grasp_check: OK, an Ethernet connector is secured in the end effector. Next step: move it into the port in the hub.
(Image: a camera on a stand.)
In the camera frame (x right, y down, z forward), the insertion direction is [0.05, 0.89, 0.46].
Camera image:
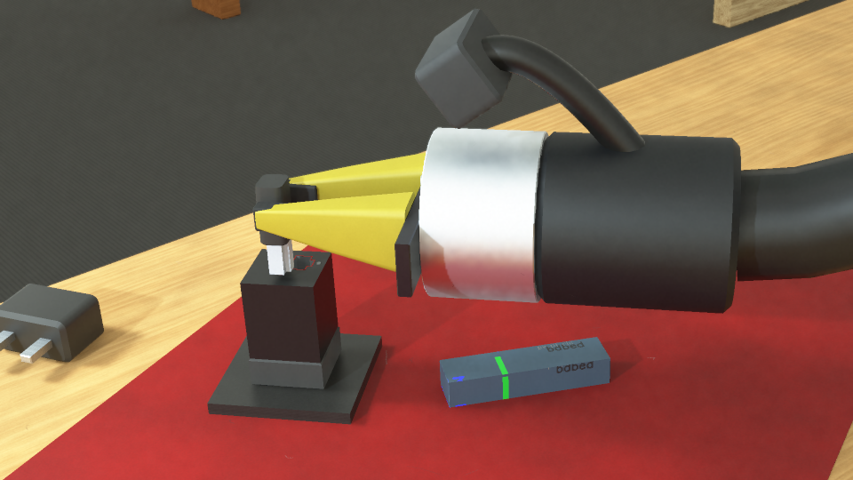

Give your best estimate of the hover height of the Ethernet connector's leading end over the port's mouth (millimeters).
2.7
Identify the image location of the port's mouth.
(300, 262)
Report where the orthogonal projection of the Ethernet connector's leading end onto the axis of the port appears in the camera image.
(299, 257)
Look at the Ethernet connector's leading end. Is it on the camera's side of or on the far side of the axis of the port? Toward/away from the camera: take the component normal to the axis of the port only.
Camera's side
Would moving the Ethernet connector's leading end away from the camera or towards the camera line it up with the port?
Away
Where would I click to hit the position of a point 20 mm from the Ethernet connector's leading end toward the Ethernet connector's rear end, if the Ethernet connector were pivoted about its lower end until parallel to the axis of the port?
(276, 228)
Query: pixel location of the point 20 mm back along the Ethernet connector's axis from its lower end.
(276, 227)
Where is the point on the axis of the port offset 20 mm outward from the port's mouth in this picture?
(296, 222)
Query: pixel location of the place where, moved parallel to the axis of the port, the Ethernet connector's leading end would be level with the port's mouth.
(281, 274)
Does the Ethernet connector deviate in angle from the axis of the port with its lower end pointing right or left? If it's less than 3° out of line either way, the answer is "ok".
ok
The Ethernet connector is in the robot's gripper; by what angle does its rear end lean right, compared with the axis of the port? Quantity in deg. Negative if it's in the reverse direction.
1
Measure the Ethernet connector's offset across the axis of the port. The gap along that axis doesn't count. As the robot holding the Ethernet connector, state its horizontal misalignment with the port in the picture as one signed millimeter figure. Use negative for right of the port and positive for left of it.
+9.0 mm
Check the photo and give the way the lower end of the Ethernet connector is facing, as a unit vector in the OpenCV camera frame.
[0.04, 0.90, 0.44]
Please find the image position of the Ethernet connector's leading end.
(280, 268)
